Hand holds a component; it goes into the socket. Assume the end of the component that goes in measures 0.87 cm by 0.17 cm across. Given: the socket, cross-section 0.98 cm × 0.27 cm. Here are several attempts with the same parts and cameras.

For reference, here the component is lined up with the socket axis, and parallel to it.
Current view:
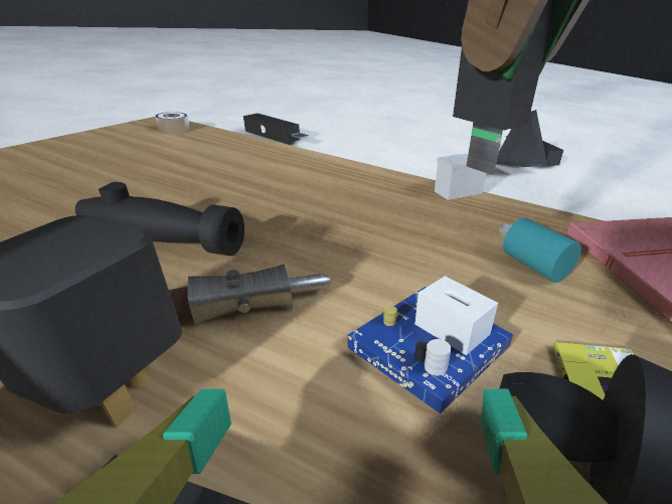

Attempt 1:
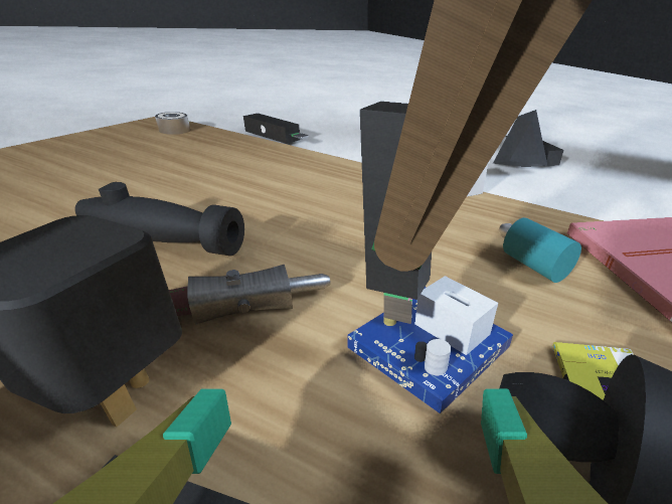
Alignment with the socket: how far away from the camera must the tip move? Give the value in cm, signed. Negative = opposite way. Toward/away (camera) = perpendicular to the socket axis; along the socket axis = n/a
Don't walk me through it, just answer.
1.56
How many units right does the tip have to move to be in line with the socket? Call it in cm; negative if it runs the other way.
1.74
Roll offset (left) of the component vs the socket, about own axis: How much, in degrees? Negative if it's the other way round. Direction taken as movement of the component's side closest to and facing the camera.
-21
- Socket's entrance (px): (458, 297)

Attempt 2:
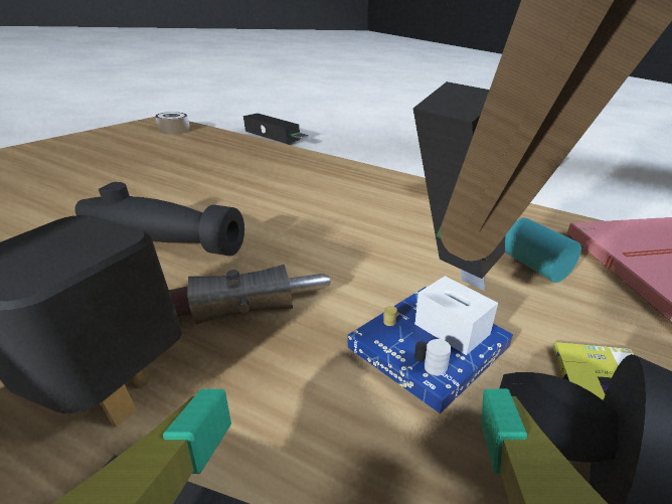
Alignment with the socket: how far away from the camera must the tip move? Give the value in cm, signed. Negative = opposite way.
0.18
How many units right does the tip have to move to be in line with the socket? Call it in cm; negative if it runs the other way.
-0.42
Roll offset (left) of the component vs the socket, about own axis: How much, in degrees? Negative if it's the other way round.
0
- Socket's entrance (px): (458, 297)

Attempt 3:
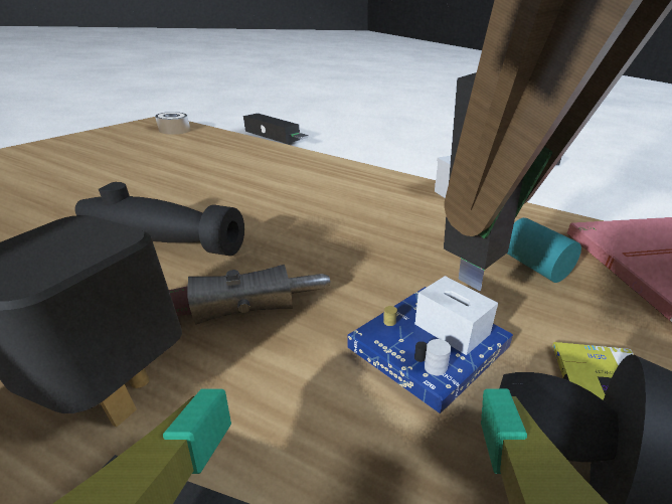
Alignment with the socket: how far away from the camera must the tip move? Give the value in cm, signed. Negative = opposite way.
0.15
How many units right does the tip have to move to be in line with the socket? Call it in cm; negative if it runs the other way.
-0.31
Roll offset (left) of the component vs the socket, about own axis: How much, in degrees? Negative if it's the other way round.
2
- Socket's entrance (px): (458, 297)

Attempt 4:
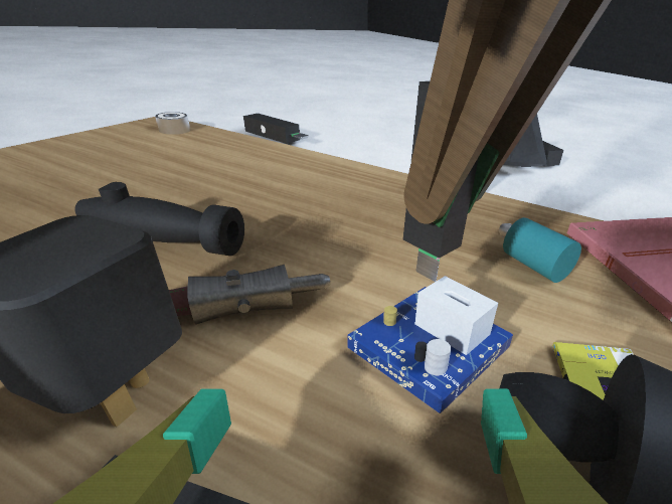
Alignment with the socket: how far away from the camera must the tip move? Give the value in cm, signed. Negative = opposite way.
-0.66
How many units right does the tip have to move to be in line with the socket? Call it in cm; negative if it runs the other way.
1.12
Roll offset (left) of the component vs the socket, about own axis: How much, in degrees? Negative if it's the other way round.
0
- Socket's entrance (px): (458, 297)
